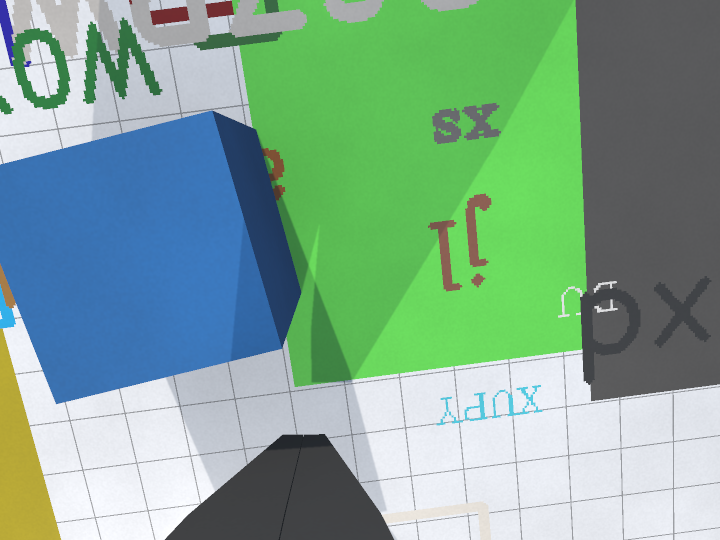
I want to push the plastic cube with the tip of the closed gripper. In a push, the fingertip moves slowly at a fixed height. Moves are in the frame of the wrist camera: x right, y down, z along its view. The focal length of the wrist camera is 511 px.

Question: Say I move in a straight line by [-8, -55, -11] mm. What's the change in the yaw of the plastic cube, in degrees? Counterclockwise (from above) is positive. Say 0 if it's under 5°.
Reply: 36
